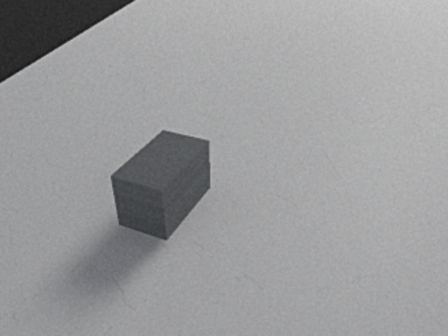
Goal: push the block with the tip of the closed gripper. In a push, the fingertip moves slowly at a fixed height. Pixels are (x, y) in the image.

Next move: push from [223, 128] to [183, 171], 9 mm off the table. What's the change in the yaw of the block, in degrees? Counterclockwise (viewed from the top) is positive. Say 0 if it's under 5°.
0
